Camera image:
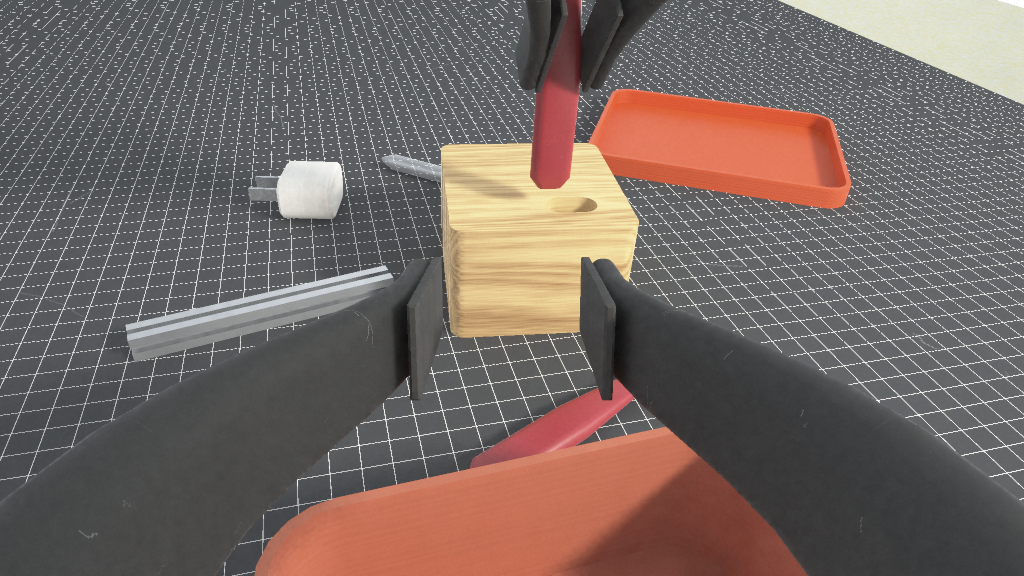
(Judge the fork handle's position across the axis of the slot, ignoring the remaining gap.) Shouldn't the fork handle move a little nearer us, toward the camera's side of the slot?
No
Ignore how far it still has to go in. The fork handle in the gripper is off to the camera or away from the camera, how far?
To the camera, 4.6 mm.
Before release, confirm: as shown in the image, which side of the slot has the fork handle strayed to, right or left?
Left
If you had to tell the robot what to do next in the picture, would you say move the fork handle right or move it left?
I'd say move it right.
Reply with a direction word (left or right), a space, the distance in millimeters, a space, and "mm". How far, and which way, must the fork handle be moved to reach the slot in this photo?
right 8.8 mm
